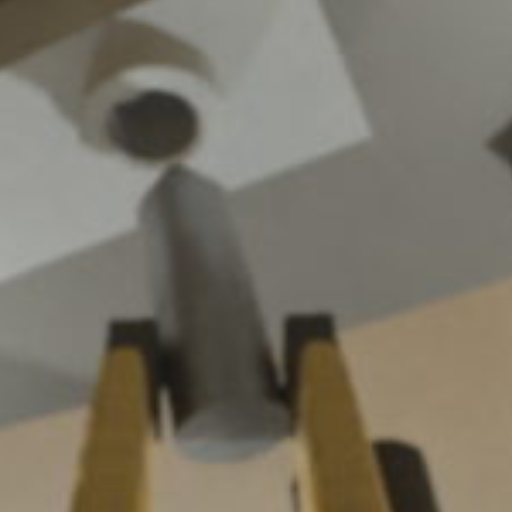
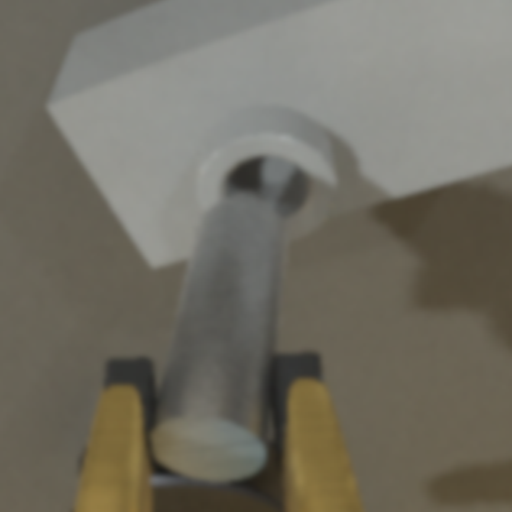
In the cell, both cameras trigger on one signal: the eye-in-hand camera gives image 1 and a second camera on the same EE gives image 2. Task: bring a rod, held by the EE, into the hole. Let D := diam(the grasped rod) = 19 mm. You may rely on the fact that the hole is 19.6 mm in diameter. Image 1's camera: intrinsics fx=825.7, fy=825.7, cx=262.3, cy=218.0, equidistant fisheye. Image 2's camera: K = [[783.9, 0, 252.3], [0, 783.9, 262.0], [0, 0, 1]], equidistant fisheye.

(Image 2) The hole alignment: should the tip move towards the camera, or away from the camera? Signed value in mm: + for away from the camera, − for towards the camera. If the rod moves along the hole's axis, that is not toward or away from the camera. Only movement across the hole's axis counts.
5

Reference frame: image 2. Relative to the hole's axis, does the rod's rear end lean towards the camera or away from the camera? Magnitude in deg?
Towards, 0.1°

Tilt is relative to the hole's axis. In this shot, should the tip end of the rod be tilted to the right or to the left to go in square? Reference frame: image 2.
It should be tilted to the left.

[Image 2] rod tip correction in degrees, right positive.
-5.2
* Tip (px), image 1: [176, 174]
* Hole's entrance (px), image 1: [153, 130]
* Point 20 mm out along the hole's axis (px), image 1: [155, 192]
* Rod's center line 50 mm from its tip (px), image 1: [218, 366]
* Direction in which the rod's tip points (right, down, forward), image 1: [-0.21, -0.68, 0.70]
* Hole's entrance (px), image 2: [266, 193]
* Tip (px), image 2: [248, 200]
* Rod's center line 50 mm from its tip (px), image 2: [217, 384]
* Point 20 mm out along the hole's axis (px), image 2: [267, 253]
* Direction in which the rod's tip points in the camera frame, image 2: [0.10, -0.69, 0.72]
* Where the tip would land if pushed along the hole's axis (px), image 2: [248, 175]
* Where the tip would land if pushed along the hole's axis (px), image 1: [174, 148]

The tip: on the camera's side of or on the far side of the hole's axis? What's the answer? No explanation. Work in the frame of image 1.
Far side

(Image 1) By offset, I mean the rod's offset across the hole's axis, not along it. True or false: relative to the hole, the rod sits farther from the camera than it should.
True

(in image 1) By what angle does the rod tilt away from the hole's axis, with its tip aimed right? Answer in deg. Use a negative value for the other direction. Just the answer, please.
-5.2

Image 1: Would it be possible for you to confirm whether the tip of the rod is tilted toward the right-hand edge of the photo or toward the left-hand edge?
It is tilted toward the left-hand edge.
